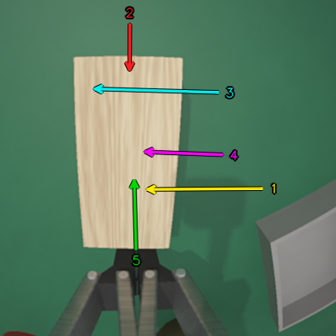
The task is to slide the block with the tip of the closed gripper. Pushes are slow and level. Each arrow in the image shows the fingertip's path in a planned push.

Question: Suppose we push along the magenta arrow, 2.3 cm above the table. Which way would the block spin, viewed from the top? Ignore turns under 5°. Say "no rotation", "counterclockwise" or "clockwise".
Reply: no rotation
